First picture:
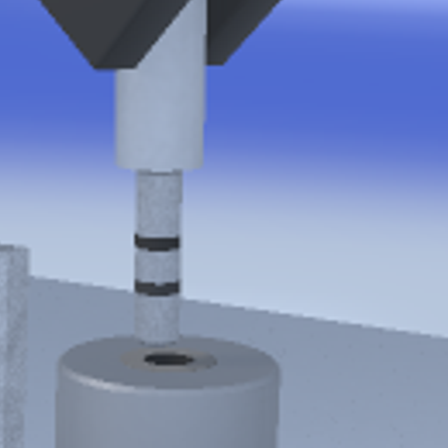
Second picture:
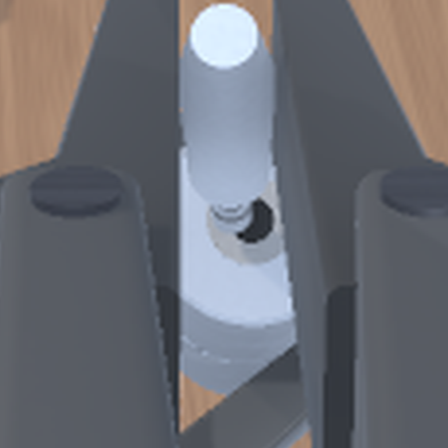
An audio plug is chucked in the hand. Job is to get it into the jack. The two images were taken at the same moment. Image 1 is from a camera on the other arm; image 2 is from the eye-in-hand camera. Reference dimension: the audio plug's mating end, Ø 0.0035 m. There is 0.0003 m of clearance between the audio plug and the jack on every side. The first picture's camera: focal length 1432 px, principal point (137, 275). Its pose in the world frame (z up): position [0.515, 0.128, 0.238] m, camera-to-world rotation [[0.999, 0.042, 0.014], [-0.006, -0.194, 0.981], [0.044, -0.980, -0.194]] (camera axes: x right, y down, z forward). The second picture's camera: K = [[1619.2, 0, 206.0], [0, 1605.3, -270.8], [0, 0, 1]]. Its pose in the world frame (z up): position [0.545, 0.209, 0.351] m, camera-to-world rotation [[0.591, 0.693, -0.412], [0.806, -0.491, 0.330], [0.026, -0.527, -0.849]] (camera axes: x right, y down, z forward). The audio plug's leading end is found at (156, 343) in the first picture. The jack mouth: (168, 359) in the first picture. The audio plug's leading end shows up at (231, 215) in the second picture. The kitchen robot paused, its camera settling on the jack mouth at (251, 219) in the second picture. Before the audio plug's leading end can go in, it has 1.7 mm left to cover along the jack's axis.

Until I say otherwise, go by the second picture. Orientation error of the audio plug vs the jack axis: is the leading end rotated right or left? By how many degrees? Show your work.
Leading end at (231, 215)
30 mm back along its center line: (226, 97)
If it were straight, that would be at (241, 94)
The difference has a component of 14.6 px left
At about 14.24 px/mm, that's 14.6 / 14.24 = 1.0 mm
Its rear end leans asin(1.0 / 30) = 2° that way, so its leading end points right
=> 2° right
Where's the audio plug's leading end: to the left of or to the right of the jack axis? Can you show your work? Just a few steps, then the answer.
Leading end at (231, 215), jack at (251, 219)
Gap along the axis ≈ 1.7 mm
Pushed straight in, it lands at (230, 220)
Its miss has a component of 20.1 px left
Scale that way ≈ 11.53 px/mm
Offset = 20.1 / 11.53 = 1.7 mm
=> Left
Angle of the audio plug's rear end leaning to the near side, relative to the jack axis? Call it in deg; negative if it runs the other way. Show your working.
If it were straight, the audio plug would be seen about 16° from end-on
It's seen about 15° from end-on
Its rear end leans 16 - 15 = 1° to the near side, so its leading end points to the far side
=> 1
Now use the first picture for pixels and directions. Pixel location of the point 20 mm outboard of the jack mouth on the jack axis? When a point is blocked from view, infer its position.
(175, 105)
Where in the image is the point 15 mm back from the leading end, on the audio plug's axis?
(159, 151)
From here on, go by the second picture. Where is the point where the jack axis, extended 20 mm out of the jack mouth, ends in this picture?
(260, 146)
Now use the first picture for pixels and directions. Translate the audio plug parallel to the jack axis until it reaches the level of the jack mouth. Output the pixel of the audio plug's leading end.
(156, 364)
